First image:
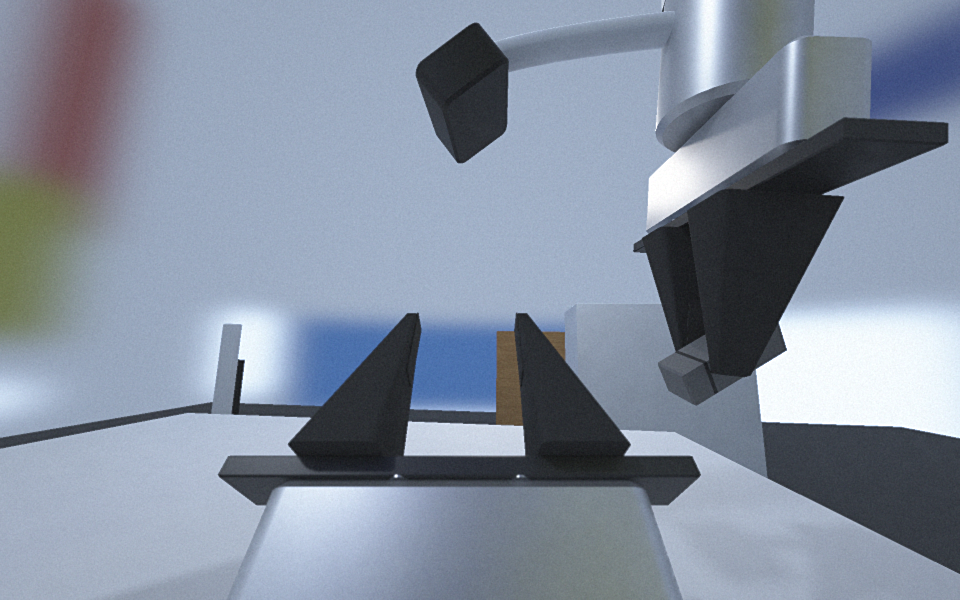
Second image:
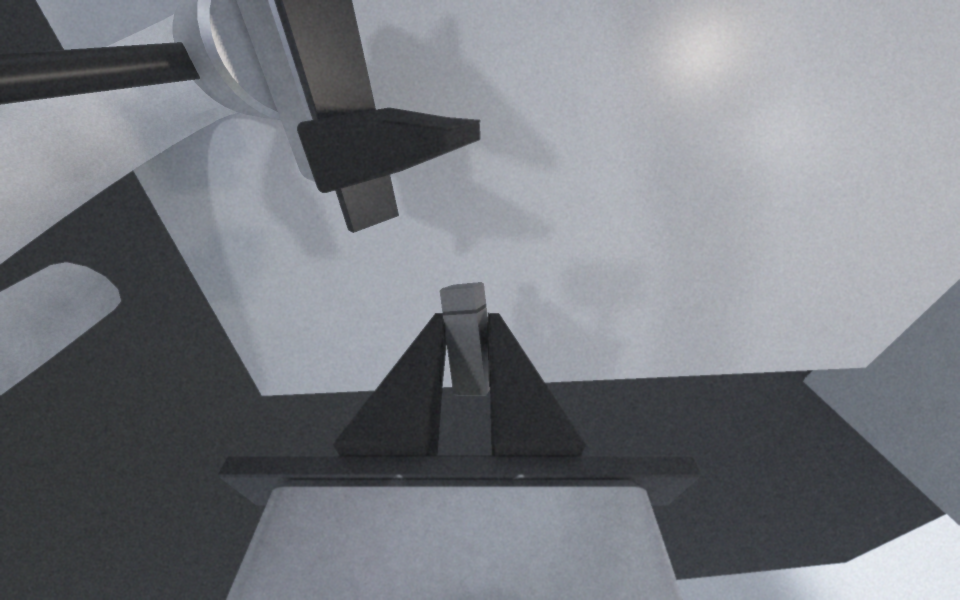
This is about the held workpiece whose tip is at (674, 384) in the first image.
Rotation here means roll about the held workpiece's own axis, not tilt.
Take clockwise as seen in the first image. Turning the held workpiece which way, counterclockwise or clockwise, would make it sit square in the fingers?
counterclockwise
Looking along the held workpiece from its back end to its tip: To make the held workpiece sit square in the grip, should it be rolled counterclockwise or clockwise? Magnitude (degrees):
17° clockwise
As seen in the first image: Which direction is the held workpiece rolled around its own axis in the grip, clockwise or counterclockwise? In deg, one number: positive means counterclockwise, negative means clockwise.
-17
